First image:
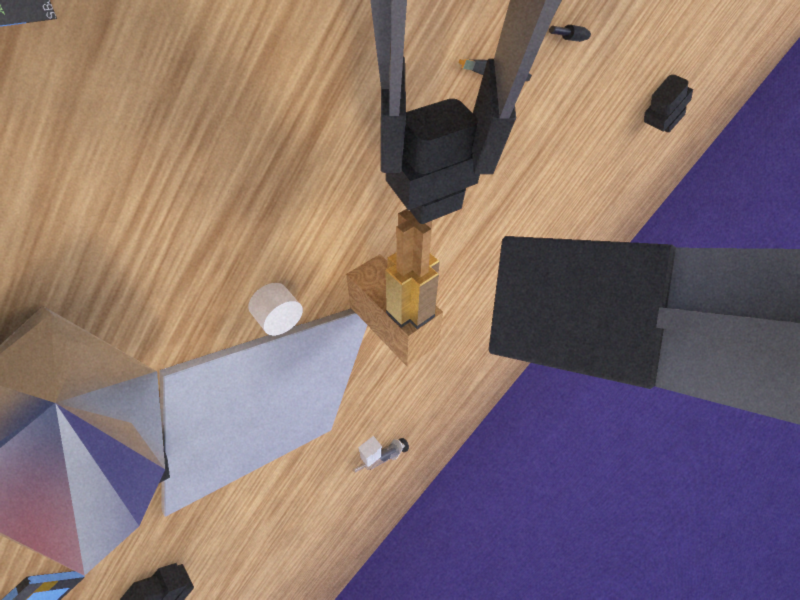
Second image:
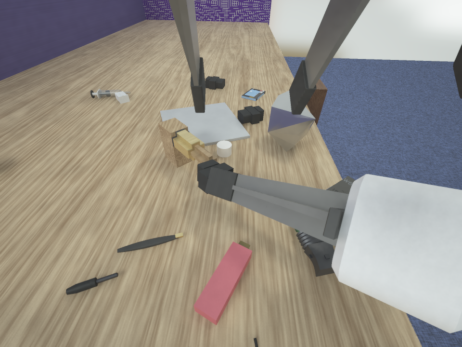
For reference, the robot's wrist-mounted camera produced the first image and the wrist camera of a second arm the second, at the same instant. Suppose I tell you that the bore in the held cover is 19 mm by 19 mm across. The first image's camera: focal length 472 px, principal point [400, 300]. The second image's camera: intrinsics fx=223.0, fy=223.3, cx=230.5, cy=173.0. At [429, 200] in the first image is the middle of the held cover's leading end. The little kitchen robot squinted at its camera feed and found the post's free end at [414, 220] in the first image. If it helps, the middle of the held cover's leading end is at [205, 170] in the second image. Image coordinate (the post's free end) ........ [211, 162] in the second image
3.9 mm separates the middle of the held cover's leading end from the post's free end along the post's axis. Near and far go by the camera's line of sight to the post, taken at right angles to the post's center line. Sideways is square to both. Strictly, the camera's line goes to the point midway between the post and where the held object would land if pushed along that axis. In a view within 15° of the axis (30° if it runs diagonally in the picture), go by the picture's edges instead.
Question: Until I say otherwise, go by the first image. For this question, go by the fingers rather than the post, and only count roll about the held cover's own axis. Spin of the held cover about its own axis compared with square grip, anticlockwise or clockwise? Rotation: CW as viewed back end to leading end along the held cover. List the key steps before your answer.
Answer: Across its leading end, its midline runs from [407, 208] to [450, 192]
Square in the fingers, that would run from [404, 200] to [453, 200]
So it's rolled about 28° anticlockwise
Final answer: Anticlockwise
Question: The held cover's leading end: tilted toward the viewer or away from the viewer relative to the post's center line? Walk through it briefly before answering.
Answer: If it were straight, the held cover would be seen about 50° from end-on
It's seen about 45° from end-on
Its back end leans 50 - 45 = 5° toward the viewer, so its leading end points away from the viewer
Final answer: Away
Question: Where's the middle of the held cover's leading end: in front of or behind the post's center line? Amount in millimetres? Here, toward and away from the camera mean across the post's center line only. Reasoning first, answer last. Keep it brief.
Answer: The first image: leading end at [429, 200], post at [414, 220]
The second image: leading end at [205, 170], post at [211, 162]
Let g be the gap along the axis, d the offset away from the first image's camera, and s the offset to the right in the first image
s ≈ 6.2 mm
In the first image it looks 9.6 mm out along the axis: 0.73 g + 0.68 d - 0.01 s = 9.6
In the second image it looks 11.1 mm across the axis (down is positive): 0.98 d + 0.19 s = 11.1
Solving: g = 3.8 mm, d = 10.1 mm
Final answer: 10.1 mm behind
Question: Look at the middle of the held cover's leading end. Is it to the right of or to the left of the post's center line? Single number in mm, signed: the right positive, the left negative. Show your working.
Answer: Leading end at [429, 200], post at [414, 220]
Gap along the axis ≈ 3.9 mm
Pushed straight on, it lands at [428, 206]
Its miss has a component of 13.4 px to the right
Scale that way ≈ 2.16 px/mm
Offset = 13.4 / 2.16 = 6.2 mm
Final answer: 6.2
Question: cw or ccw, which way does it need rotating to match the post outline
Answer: ccw
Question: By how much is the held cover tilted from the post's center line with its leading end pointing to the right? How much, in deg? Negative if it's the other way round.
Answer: -2
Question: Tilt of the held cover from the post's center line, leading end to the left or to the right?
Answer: Left
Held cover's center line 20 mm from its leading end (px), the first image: [433, 167]
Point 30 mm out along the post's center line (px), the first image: [416, 166]
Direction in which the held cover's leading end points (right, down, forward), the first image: [-0.04, 0.54, 0.84]
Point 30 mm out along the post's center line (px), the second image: [227, 175]
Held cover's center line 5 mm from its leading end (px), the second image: [207, 171]
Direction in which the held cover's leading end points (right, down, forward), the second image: [-0.67, -0.43, 0.61]
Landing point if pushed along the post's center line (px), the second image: [203, 168]
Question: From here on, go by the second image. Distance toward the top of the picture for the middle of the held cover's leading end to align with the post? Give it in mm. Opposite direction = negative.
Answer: 11.2
